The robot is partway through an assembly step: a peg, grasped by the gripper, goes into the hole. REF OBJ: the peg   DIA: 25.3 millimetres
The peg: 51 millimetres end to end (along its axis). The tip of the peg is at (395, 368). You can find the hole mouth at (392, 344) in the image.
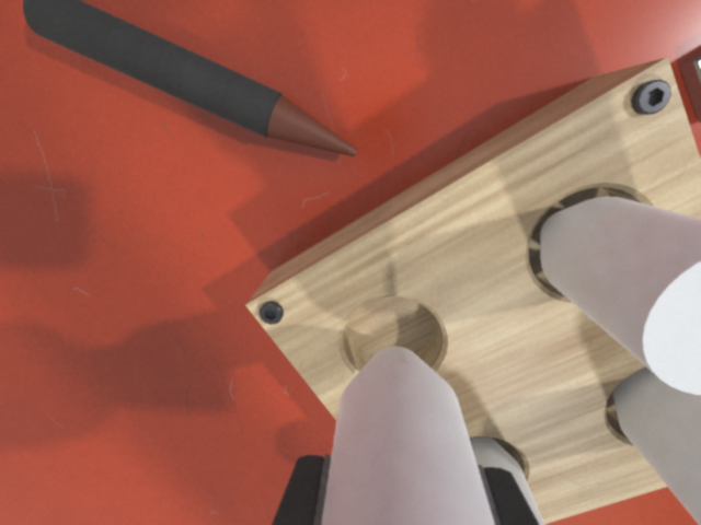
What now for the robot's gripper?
It's lined up and straight, so guide it straight in.
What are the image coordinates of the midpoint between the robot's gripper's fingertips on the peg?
(401, 469)
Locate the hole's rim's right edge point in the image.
(443, 341)
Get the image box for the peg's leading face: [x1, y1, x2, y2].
[369, 346, 421, 389]
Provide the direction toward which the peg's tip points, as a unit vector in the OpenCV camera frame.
[0.08, -0.34, 0.94]
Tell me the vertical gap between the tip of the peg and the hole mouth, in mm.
11.7
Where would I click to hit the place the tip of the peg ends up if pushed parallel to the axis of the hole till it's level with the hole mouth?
(393, 342)
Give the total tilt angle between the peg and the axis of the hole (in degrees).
0
